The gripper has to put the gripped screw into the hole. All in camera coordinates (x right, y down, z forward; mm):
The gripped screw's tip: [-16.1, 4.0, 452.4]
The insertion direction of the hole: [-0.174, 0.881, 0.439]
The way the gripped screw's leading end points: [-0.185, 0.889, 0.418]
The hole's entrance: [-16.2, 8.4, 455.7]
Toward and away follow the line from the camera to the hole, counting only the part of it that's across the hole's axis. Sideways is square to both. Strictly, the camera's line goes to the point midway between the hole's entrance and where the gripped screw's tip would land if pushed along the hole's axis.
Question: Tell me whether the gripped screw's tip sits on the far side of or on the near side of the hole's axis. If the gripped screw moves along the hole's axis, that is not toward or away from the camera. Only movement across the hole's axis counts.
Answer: Near side
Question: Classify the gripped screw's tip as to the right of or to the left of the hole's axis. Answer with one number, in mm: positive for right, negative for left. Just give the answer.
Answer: -1
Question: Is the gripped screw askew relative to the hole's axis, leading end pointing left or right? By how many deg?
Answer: Left, 1°
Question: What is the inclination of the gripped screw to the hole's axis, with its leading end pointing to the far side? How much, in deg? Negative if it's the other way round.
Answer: -1
